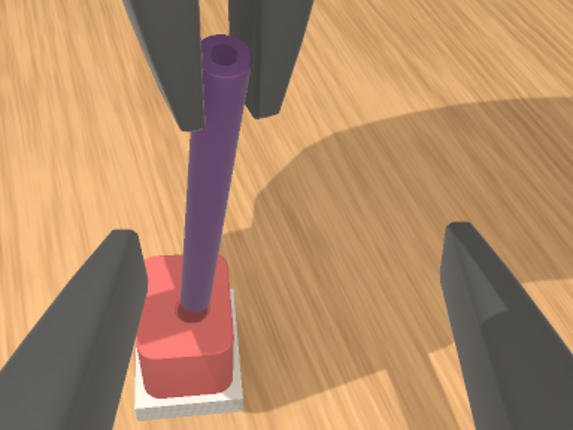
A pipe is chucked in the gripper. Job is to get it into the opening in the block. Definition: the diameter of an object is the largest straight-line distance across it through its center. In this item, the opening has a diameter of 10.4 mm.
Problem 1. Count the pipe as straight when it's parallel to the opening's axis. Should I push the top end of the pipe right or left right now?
Left

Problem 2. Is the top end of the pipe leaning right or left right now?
Right

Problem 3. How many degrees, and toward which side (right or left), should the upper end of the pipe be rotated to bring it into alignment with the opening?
3° to the left

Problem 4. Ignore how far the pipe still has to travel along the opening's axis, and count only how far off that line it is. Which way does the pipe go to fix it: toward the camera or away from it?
Away from the camera, 4.5 mm.

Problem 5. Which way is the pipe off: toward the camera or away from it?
Toward the camera, 4.5 mm.

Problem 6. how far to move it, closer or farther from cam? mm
farther, 4.5 mm

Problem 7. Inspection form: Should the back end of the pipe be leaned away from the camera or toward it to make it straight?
The back end should be leaned 15° away from the camera.

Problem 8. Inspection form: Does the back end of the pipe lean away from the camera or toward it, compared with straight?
The back end leans 15° toward the camera.

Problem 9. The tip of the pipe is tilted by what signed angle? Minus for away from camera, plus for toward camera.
-15°

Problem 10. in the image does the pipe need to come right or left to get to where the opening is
left

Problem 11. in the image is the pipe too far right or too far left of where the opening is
too far right
